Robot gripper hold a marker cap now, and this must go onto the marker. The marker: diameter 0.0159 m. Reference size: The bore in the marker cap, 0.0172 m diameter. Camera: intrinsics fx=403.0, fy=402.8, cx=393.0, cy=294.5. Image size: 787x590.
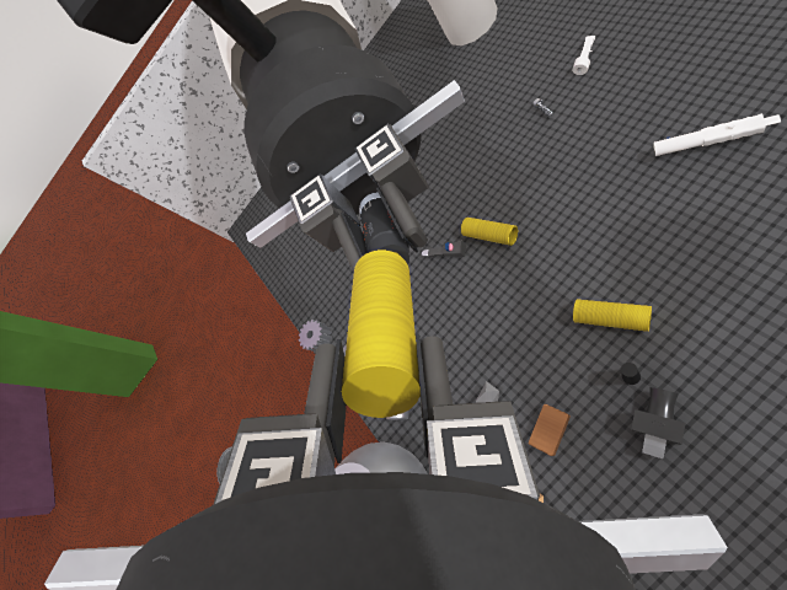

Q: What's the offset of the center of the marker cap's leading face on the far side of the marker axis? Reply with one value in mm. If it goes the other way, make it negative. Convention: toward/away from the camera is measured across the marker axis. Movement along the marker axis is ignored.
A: -1

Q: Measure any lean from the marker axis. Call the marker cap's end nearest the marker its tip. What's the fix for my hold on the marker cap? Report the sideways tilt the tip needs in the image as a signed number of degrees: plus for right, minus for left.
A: -7°

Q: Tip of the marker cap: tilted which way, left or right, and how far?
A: 7° to the right

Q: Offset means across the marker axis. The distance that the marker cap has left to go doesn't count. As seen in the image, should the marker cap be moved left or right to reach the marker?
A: Right
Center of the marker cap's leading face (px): [381, 273]
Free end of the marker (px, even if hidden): [393, 268]
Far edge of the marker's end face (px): [394, 273]
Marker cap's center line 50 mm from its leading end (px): [381, 378]
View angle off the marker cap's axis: 34 deg
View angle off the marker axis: 34 deg
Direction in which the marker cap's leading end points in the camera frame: [-0.02, -0.60, 0.80]
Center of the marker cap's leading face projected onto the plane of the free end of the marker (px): [380, 268]
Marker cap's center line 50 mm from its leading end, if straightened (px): [405, 376]
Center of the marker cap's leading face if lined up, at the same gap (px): [394, 273]
